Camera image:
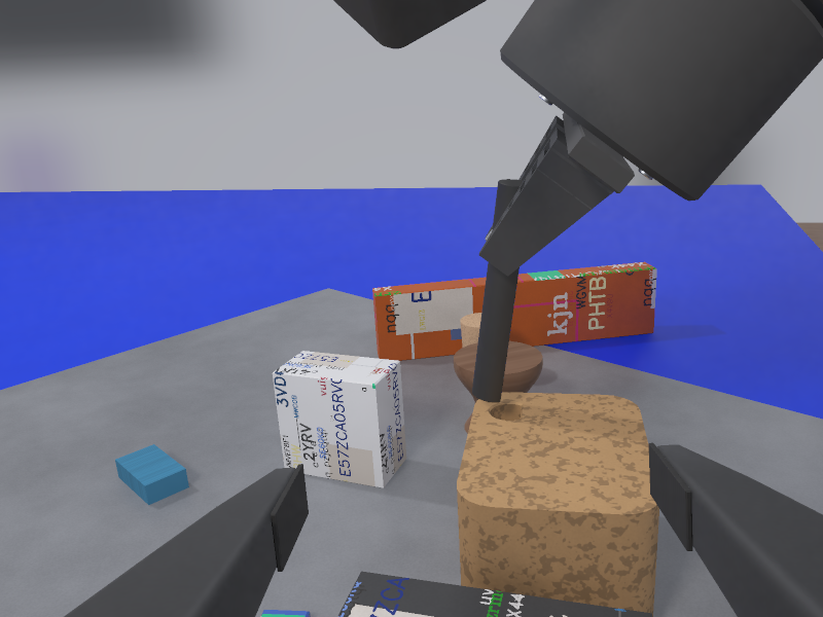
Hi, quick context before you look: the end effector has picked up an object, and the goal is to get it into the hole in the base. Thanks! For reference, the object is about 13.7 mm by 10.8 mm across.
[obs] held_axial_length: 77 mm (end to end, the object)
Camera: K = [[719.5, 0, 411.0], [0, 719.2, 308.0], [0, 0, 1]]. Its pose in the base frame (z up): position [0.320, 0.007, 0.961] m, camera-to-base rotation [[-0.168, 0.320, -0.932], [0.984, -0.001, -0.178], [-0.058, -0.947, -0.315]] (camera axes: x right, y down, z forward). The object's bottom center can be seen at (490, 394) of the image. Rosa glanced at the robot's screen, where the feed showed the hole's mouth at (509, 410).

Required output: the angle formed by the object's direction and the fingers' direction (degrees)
30 degrees
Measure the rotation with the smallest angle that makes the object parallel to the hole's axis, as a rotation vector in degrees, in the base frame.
[8, 0, 0]
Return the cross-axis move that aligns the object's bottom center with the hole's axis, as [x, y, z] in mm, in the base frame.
[1.5, 6.8, 0.0]
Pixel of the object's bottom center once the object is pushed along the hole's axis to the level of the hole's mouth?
(490, 408)
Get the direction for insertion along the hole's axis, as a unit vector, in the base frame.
[0.00, 0.00, -1.00]
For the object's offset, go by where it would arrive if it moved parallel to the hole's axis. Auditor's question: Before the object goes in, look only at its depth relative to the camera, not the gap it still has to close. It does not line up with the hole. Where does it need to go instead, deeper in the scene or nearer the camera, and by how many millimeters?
Nearer the camera, 1.9 mm
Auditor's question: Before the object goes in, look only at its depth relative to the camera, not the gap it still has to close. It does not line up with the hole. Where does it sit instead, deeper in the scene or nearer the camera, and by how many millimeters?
Deeper in the scene, 1.9 mm
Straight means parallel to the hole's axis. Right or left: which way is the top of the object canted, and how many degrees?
Right, 8 degrees
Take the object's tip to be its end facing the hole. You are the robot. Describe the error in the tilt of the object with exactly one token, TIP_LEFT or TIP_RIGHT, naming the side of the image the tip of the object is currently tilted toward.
TIP_LEFT
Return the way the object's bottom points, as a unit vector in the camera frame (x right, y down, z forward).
[-0.08, 0.94, 0.34]
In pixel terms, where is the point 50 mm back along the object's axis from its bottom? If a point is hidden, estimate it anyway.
(508, 262)
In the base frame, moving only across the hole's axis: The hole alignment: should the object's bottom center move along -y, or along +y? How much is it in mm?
+y, 6.8 mm
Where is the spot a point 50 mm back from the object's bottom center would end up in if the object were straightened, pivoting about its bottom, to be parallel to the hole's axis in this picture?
(487, 261)
